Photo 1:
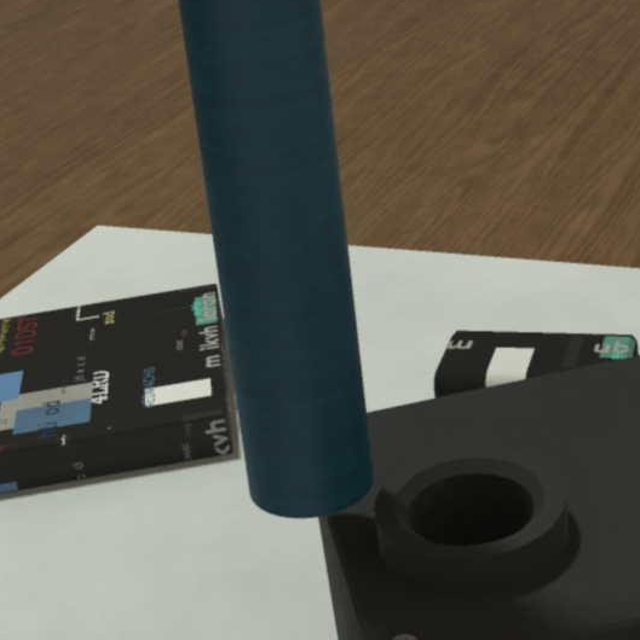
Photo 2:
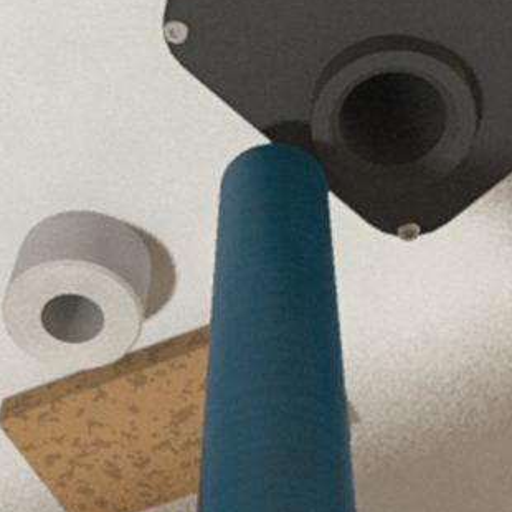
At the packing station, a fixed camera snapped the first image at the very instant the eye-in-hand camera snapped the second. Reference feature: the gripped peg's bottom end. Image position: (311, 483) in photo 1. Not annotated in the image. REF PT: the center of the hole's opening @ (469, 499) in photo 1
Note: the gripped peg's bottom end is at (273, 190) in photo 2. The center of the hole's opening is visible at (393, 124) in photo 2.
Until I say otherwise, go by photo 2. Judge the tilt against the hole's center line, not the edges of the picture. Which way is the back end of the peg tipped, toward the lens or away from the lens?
Toward the lens
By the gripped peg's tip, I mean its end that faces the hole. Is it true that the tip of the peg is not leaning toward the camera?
Yes
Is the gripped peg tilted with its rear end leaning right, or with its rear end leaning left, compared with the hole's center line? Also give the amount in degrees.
0 degrees
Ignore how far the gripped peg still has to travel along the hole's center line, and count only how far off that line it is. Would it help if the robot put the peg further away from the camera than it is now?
No
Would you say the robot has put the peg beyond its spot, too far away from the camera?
Yes
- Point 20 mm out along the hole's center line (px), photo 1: (457, 397)
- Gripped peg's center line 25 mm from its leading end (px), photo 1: (294, 352)
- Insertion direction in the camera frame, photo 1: [0.12, 0.92, 0.38]
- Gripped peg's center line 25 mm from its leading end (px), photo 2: (274, 262)
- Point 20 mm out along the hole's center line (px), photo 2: (403, 179)
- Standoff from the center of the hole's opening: 4.5 mm
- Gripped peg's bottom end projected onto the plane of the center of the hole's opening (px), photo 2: (273, 178)
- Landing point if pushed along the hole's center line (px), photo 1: (315, 505)
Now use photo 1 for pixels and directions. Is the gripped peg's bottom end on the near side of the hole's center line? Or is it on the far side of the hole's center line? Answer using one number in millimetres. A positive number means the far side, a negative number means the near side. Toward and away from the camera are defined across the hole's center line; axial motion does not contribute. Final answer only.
4.7
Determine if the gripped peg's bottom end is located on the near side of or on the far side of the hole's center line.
Far side
